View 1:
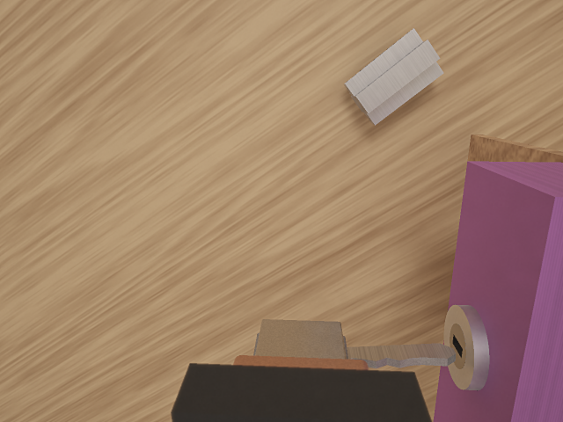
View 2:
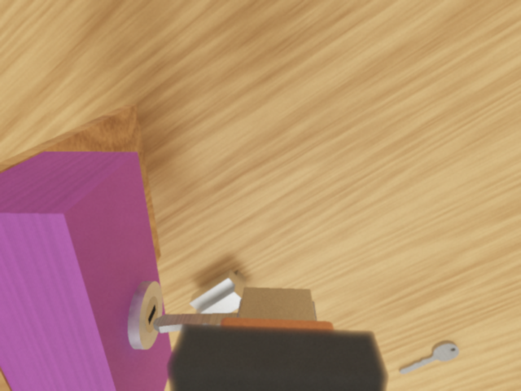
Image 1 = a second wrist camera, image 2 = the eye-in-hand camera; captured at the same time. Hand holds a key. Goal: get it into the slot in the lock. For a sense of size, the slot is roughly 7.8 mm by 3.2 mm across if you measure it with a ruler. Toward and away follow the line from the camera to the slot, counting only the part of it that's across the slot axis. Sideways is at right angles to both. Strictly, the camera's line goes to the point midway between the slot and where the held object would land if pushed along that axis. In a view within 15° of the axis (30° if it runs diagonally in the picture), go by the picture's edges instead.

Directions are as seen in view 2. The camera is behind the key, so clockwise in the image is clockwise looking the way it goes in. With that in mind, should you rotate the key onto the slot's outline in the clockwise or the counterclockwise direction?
Rotate it in the counterclockwise direction.

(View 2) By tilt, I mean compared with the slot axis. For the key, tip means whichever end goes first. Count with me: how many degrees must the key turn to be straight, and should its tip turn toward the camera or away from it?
4.4 degrees, toward the camera.

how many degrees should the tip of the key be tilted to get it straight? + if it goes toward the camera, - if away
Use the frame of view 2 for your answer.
+4.4°

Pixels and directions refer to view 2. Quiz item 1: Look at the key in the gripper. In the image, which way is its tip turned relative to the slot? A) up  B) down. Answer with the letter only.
B

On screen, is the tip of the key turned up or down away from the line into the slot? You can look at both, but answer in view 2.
down

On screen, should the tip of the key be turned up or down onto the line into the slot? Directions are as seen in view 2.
up

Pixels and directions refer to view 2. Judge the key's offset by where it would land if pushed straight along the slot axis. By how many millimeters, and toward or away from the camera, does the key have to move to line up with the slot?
3.2 mm away from the camera.

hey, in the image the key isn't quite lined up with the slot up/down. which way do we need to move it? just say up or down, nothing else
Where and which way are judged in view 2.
up
